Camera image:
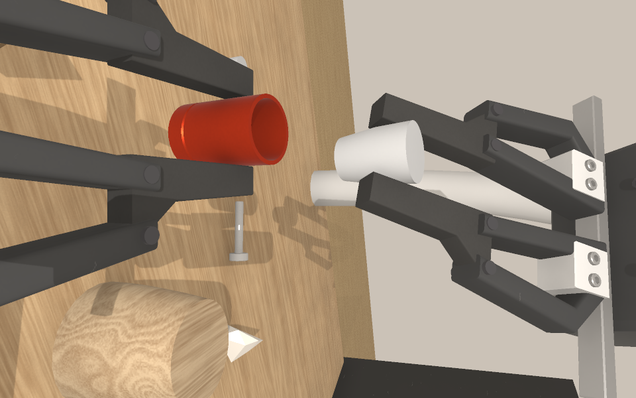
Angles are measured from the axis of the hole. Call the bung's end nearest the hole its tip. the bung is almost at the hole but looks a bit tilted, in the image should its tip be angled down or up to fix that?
its tip should be angled up.
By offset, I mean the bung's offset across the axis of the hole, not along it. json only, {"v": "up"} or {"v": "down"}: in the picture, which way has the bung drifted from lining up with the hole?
{"v": "down"}
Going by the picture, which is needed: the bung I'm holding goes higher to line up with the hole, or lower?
higher
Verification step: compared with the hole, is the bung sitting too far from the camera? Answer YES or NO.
YES
